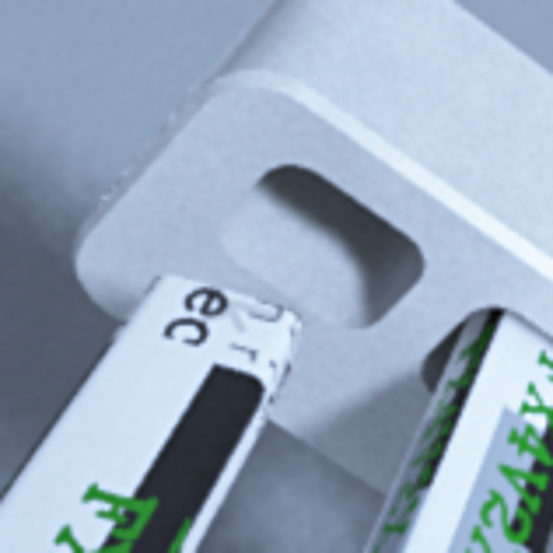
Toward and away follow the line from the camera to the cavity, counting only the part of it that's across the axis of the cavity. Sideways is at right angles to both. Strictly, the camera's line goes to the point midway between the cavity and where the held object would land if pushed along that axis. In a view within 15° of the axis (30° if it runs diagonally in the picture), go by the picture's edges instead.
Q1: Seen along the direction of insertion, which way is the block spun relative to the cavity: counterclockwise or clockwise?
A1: It's spun counterclockwise.

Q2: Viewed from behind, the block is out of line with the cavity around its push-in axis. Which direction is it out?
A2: Counterclockwise

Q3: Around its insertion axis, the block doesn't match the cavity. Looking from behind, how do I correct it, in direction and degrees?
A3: Clockwise by 23°

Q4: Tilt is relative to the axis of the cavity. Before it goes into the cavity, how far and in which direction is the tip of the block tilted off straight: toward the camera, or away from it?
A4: 3° away from the camera

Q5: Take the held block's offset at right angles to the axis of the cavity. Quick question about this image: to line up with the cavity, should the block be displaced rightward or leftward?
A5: It should be displaced rightward.

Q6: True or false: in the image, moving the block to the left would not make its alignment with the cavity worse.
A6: False

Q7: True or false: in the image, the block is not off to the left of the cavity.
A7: False
